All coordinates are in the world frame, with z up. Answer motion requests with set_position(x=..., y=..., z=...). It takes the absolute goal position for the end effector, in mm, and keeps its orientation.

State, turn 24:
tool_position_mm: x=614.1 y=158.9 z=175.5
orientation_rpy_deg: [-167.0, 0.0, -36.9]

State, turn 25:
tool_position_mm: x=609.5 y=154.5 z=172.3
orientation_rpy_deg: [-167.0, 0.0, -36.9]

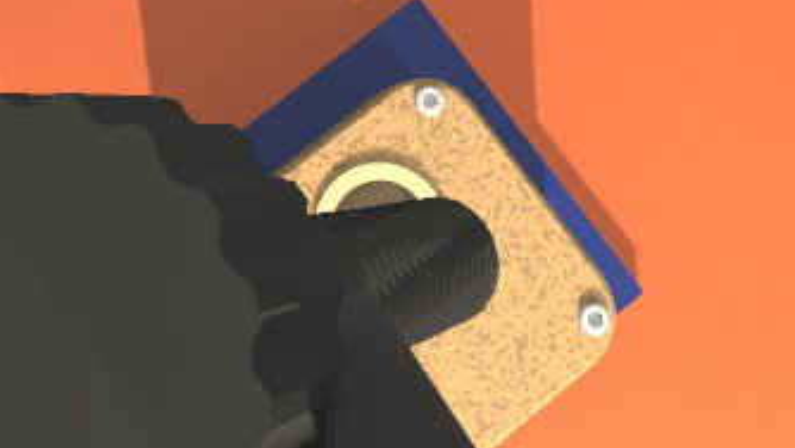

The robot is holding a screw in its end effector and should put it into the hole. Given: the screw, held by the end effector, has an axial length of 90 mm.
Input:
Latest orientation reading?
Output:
[-167.0, 0.0, -36.9]
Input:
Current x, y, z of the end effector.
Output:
x=609.5 y=154.5 z=172.3
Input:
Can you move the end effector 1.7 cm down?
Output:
set_position(x=609.5, y=154.5, z=155.3)
